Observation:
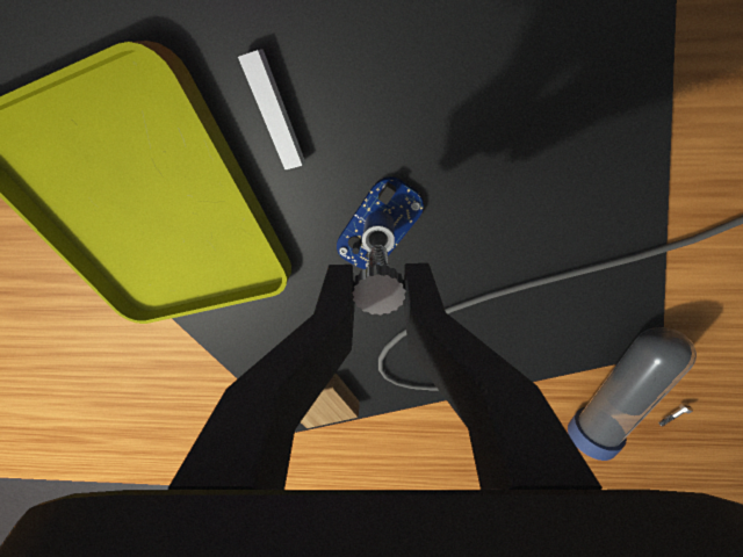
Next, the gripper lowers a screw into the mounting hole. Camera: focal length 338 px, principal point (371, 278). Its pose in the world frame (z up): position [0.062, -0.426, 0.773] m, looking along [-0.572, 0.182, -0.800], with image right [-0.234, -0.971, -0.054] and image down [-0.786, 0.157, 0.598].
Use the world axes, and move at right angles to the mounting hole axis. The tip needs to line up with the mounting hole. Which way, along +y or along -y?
+y
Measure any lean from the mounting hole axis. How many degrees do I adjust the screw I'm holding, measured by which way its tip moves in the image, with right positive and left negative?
3°
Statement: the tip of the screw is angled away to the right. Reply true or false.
false
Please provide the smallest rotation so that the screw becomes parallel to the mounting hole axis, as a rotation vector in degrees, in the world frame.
[-2, 2, 0]
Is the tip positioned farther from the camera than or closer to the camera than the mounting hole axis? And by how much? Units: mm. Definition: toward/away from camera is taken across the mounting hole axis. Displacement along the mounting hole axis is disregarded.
6.4 mm closer
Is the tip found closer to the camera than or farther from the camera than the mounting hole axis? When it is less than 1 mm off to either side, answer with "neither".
Closer
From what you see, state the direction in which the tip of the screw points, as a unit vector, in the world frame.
[0.04, 0.04, -1.00]
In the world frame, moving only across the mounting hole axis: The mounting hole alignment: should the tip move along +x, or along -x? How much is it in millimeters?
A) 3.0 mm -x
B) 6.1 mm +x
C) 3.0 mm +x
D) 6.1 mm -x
D
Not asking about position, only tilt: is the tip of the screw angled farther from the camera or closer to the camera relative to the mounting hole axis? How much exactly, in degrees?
1° closer
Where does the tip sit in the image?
(378, 252)
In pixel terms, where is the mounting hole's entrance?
(378, 240)
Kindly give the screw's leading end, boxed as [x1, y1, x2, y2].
[369, 244, 387, 259]
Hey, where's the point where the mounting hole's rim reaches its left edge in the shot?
(368, 240)
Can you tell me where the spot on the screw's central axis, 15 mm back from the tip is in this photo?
(378, 273)
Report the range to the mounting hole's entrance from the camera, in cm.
16.3 cm
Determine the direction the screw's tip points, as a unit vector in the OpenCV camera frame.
[0.00, -0.62, 0.78]
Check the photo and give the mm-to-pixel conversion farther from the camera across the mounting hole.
1.8
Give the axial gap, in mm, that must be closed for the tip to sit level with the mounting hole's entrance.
20.3 mm
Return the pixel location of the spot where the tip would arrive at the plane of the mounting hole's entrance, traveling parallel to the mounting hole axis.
(379, 229)
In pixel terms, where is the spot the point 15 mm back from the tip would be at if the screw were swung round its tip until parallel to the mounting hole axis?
(376, 273)
